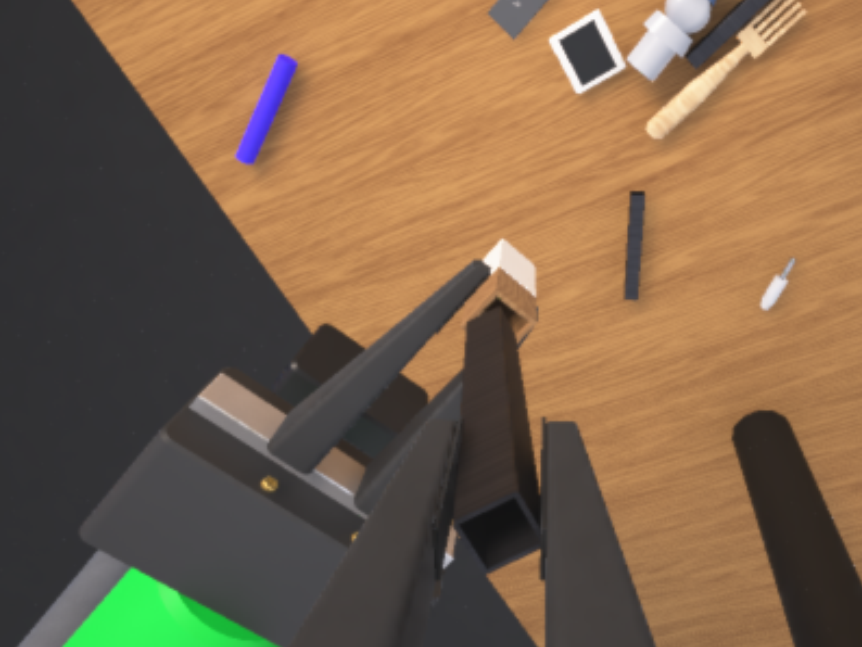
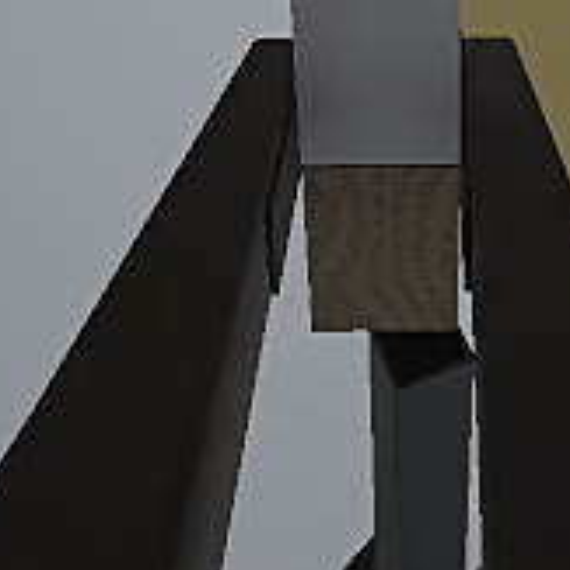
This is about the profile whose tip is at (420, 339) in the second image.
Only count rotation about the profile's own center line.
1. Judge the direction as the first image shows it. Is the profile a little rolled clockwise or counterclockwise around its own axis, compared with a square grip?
counterclockwise
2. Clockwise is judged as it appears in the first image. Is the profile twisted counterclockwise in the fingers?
yes
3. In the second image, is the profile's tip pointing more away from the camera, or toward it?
toward
